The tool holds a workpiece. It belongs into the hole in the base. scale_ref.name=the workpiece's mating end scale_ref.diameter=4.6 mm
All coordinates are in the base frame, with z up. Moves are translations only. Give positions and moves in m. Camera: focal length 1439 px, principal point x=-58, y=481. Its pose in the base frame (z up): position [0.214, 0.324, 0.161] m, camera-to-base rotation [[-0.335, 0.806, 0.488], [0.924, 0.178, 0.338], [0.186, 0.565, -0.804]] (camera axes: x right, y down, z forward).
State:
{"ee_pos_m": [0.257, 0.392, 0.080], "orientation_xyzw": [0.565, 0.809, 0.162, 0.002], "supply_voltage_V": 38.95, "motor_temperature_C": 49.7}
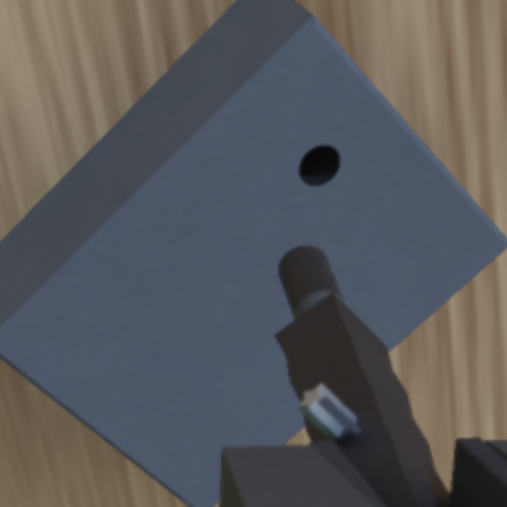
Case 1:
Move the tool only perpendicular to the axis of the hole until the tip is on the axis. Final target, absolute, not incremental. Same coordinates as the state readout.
[0.255, 0.407, 0.080]
